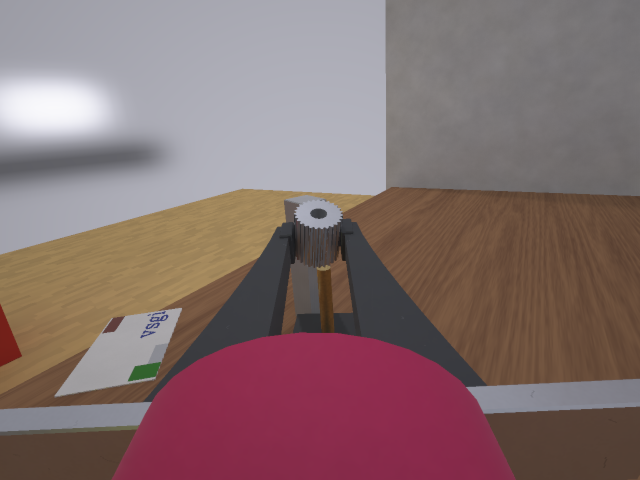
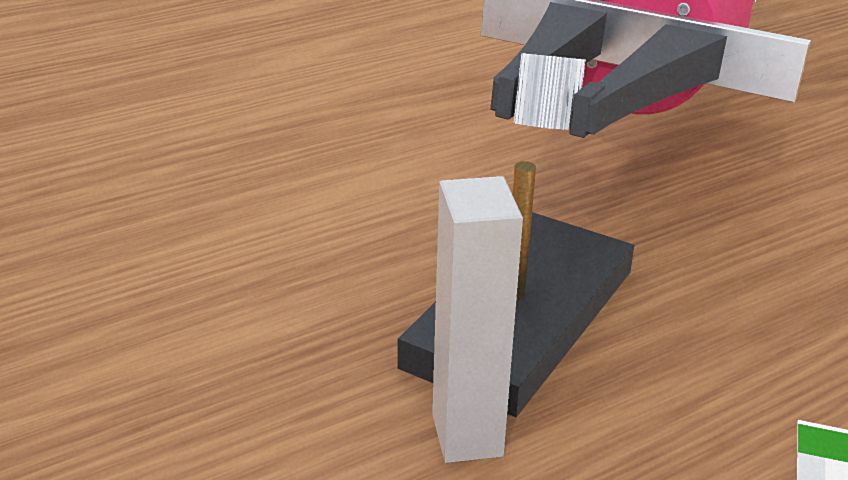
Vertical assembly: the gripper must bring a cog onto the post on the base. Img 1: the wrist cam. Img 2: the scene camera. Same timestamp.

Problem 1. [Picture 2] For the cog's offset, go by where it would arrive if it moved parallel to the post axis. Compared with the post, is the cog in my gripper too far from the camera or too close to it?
It's too far from the camera.
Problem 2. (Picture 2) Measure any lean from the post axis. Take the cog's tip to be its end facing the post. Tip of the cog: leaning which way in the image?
Left
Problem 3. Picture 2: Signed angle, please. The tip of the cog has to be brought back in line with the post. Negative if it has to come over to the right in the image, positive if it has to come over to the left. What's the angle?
-2°
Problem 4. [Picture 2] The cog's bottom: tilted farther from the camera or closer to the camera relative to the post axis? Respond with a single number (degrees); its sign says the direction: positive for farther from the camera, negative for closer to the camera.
-23
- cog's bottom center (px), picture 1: (316, 252)
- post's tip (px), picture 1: (323, 267)
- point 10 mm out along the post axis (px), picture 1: (322, 249)
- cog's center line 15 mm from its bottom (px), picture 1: (317, 227)
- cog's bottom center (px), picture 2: (545, 125)
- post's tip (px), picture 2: (525, 166)
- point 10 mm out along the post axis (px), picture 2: (527, 140)
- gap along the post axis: 12.0 mm
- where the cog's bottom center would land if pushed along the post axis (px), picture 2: (542, 157)
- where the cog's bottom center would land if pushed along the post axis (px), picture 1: (318, 275)
